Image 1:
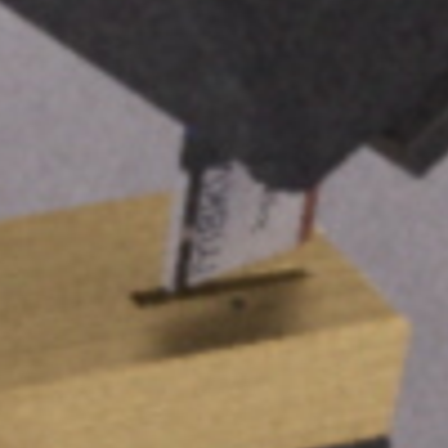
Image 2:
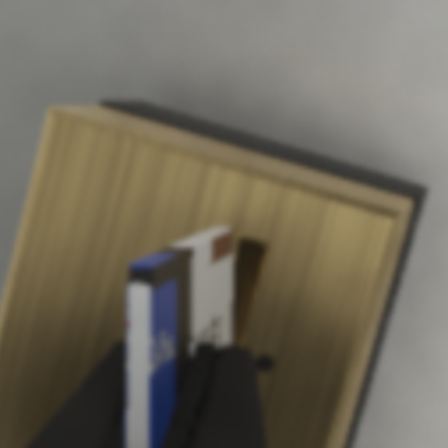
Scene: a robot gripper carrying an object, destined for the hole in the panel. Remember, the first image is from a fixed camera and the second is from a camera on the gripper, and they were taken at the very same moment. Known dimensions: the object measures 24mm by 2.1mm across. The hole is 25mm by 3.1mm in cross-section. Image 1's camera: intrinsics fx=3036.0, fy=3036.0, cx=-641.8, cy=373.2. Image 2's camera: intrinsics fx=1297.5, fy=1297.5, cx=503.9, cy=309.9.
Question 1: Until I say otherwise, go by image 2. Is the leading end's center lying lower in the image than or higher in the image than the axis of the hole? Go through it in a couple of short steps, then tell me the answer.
Leading end at (221, 339), hole at (223, 350)
Gap along the axis ≈ 3.2 mm
Pushed straight in, it lands at (227, 334)
Its miss has a component of 16.2 px up in the image
Scale that way ≈ 8.99 px/mm
Offset = 16.2 / 8.99 = 1.8 mm
Final answer: Higher
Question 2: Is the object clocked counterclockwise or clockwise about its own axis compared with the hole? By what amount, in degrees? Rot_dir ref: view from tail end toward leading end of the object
Counterclockwise, 13°
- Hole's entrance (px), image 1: (220, 285)
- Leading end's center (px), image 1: (236, 263)
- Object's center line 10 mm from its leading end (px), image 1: (246, 200)
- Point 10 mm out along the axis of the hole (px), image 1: (230, 222)
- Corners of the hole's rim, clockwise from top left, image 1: (129, 294), (299, 263), (310, 276), (140, 307)
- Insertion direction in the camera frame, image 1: [0.03, 0.81, 0.58]
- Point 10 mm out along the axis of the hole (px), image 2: (202, 369)
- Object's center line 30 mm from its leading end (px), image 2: (144, 403)
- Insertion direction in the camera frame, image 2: [0.00, -0.16, 0.99]
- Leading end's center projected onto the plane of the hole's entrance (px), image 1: (233, 282)
